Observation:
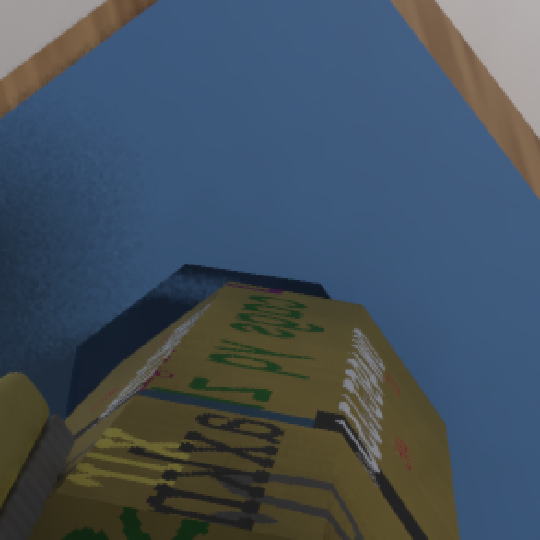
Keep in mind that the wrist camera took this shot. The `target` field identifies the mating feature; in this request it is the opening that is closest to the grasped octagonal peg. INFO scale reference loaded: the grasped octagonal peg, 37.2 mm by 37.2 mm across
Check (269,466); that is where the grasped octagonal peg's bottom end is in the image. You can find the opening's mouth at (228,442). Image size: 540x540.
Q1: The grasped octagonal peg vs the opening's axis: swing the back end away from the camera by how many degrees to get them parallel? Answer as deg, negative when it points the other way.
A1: +4
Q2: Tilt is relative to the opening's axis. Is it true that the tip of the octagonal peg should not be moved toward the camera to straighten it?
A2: No
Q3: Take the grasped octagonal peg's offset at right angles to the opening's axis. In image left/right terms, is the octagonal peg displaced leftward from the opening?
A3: No
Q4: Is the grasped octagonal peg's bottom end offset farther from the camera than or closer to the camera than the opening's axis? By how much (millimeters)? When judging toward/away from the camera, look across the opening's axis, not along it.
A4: farther, 0.2 mm
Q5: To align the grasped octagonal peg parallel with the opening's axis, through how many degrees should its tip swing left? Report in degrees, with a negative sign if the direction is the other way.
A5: +4
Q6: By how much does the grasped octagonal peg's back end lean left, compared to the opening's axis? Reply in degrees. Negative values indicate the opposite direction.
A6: +4
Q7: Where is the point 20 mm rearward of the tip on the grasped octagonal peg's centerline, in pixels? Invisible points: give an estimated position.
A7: (247,530)
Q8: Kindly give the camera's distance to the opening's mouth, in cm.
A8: 16.2 cm
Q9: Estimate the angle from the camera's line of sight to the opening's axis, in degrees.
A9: 20°
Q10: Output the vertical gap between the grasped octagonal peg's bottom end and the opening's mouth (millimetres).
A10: 4.5 mm
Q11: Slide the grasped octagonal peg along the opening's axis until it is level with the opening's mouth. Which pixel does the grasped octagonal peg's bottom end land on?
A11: (270,450)
